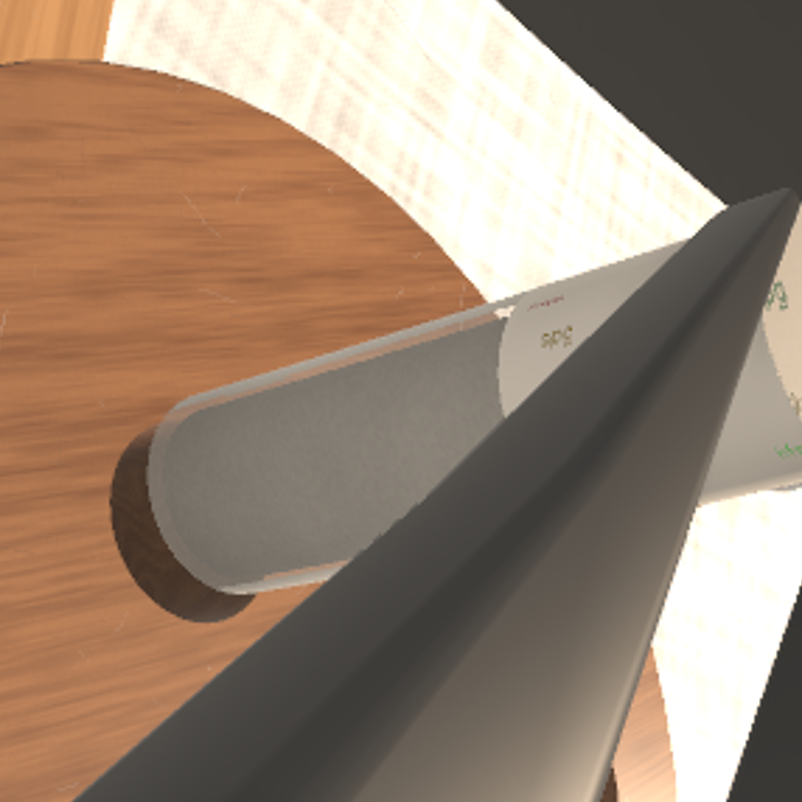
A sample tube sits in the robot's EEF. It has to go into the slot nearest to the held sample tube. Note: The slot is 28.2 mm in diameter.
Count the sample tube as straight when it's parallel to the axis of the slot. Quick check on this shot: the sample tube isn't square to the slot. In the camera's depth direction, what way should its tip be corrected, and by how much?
Away from the camera, 2°
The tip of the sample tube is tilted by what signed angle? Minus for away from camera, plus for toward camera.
+2°
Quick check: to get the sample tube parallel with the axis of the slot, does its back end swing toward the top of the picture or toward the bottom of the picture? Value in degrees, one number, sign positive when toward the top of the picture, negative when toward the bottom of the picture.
1
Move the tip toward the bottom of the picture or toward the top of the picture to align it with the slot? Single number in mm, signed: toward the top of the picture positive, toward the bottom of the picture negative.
-2.6
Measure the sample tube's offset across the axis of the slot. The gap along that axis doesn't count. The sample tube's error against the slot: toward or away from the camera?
Away
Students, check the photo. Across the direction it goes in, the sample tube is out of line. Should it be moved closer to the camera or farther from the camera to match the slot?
Closer
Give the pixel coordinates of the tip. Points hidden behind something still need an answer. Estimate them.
(222, 494)
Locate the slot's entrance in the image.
(192, 521)
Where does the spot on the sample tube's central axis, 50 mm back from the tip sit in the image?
(468, 434)
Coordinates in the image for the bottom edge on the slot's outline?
(224, 620)
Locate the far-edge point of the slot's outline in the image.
(264, 502)
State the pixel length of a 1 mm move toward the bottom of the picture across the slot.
7.4
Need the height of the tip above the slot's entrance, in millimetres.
6.6 mm
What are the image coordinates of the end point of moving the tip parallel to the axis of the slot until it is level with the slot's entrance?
(198, 500)
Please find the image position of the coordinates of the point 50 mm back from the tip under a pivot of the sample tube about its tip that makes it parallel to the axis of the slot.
(456, 430)
